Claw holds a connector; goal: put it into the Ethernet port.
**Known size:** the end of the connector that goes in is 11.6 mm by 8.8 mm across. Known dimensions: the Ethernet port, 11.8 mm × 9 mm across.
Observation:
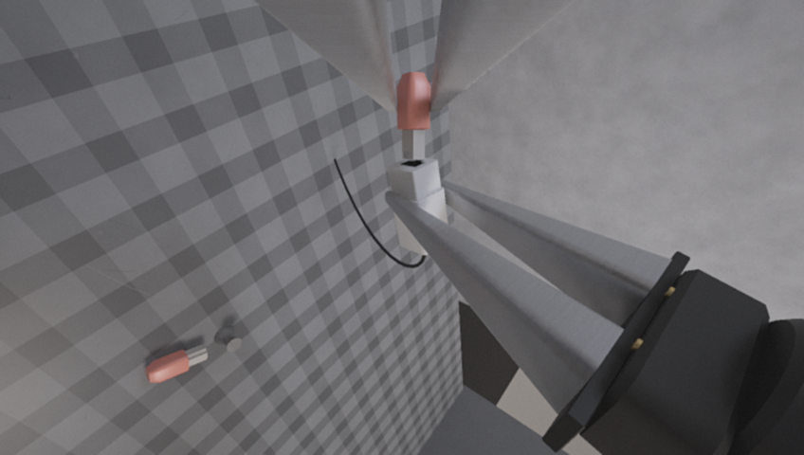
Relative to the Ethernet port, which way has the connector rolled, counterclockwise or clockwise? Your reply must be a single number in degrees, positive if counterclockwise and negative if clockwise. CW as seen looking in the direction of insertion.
-12

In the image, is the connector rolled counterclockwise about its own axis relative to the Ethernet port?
no

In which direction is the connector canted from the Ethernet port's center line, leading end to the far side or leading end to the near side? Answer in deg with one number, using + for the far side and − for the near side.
-12

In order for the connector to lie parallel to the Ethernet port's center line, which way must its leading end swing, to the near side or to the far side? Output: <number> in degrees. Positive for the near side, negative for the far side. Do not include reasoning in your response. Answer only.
-12

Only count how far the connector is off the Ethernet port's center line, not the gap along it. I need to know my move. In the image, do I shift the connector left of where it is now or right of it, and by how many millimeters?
Left of it, 1.0 mm

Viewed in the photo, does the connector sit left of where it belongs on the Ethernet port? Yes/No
No

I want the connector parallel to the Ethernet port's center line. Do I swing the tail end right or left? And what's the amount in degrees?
left, 9 degrees

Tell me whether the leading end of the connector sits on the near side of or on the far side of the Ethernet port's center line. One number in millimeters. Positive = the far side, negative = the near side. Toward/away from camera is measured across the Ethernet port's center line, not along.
-1.2
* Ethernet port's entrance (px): [412, 163]
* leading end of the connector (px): [413, 159]
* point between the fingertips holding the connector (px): [413, 107]
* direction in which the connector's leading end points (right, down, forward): [0.01, 0.96, 0.27]
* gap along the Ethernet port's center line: 2.7 mm
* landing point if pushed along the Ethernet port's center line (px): [413, 164]
